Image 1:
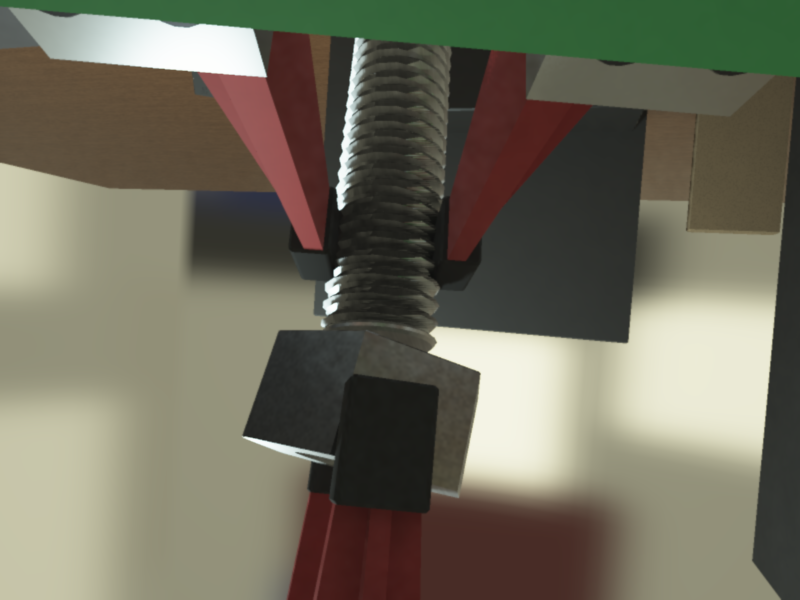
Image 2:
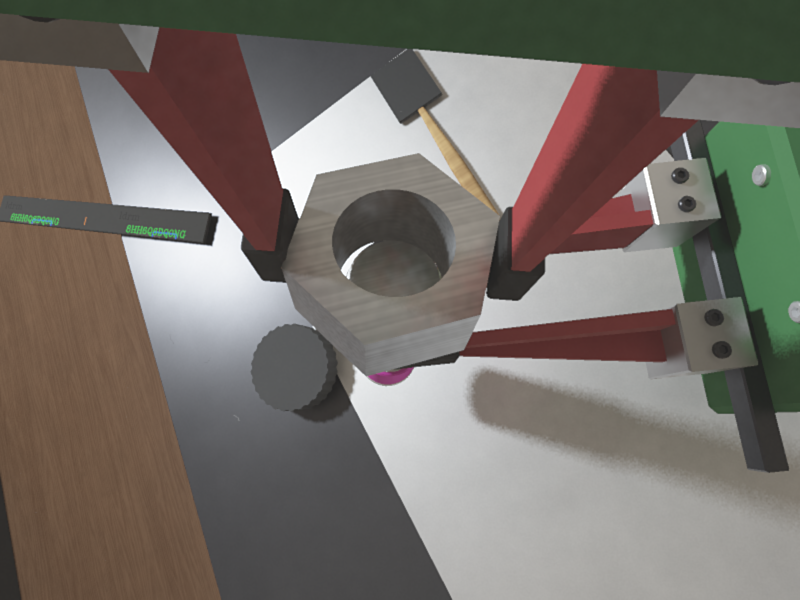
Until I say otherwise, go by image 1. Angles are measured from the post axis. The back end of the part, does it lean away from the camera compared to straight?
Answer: No

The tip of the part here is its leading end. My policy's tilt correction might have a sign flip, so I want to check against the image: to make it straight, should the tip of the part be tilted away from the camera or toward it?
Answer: The tip should be tilted toward the camera.

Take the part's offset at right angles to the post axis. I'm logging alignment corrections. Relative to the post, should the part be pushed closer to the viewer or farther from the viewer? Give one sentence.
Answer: It should be pushed closer to the viewer.

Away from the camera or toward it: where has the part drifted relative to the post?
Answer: Away from it

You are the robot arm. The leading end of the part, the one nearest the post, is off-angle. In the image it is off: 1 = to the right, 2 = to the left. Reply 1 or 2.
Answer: 1

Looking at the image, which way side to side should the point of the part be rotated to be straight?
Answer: Left

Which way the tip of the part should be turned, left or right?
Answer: It should be turned to the left.

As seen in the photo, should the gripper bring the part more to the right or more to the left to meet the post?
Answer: It should bring it more to the left.
